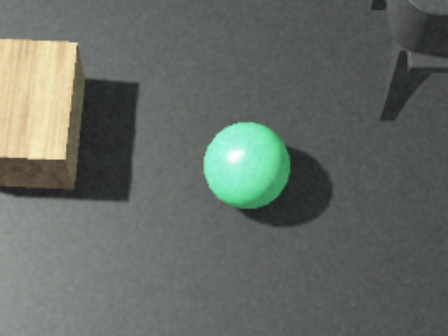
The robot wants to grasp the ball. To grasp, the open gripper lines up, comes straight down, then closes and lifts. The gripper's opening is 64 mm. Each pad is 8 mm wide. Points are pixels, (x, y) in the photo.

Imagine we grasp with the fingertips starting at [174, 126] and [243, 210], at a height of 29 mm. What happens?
A finger catches its edge, and pushes it aside.
